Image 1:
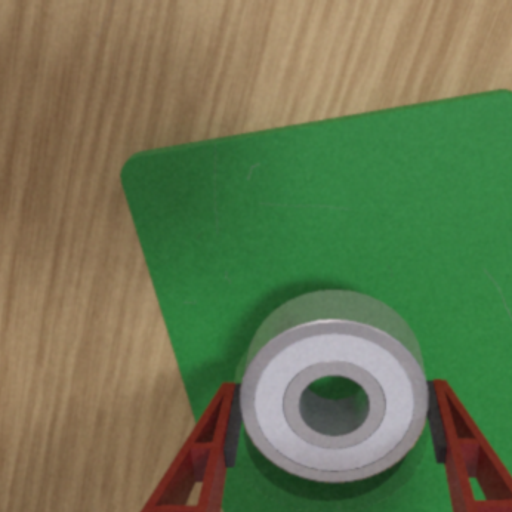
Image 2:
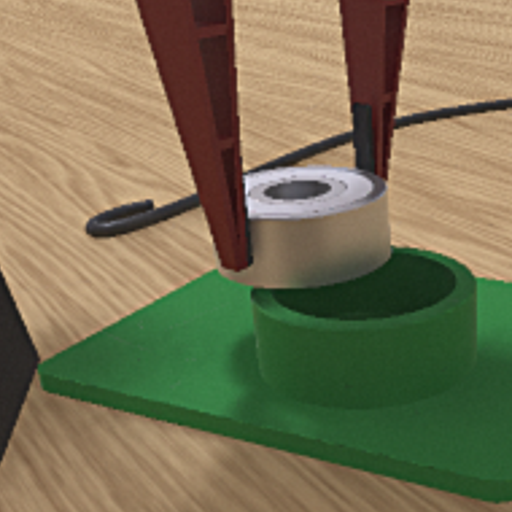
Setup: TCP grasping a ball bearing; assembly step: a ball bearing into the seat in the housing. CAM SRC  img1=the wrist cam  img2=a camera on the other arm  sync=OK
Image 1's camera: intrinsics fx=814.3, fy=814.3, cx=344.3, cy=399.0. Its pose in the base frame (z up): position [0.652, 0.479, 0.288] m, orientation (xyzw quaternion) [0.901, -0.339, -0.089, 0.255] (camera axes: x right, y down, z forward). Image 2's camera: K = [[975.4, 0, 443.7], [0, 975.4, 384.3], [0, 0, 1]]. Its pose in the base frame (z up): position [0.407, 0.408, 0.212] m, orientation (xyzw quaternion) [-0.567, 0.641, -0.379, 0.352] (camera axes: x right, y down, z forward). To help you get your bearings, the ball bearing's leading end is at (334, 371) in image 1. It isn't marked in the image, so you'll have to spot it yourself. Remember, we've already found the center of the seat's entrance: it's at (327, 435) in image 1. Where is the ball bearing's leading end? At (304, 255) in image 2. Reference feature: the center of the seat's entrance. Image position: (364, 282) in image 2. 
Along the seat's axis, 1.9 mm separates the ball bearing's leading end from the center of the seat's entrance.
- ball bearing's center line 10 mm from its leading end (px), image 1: (334, 396)
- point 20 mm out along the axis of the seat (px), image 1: (327, 492)
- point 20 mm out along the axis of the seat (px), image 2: (357, 182)
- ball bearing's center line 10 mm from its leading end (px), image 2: (299, 208)
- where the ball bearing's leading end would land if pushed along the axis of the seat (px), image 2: (305, 264)
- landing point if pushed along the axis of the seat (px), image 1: (334, 366)
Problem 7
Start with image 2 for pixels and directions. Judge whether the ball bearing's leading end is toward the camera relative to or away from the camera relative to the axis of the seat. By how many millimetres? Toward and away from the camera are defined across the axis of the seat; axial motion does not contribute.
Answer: 12.5 mm away
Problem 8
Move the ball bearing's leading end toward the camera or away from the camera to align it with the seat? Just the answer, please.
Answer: toward
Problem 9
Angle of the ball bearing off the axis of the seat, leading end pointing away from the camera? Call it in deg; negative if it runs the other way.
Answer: 0
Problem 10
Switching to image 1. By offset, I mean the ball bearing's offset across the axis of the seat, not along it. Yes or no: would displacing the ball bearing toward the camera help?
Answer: No
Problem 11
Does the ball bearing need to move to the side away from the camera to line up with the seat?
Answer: Yes
